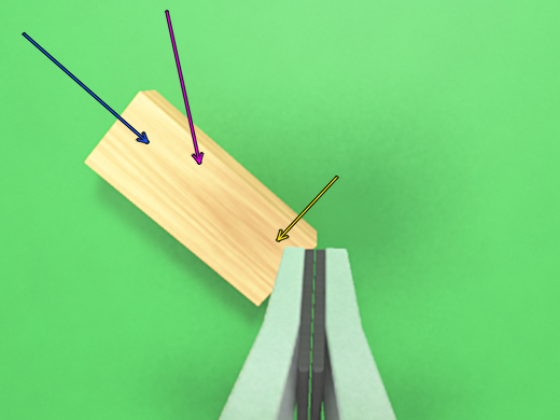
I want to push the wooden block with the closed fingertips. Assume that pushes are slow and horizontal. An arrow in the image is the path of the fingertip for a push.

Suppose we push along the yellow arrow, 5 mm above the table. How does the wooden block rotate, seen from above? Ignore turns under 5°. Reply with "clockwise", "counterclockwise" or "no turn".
clockwise
